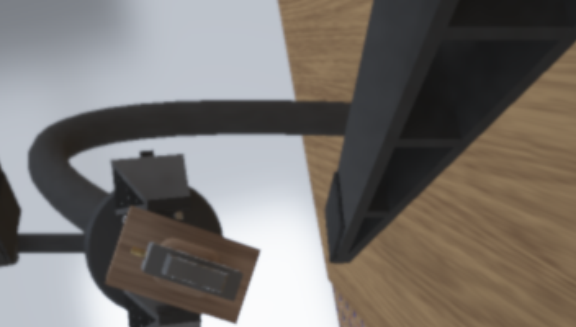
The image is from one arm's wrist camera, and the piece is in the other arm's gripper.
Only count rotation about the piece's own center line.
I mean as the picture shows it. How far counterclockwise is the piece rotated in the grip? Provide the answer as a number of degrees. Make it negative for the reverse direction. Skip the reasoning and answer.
-24
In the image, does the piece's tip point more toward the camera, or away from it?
toward
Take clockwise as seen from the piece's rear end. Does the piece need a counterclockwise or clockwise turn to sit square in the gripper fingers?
clockwise
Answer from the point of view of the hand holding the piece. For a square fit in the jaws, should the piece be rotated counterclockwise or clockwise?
clockwise
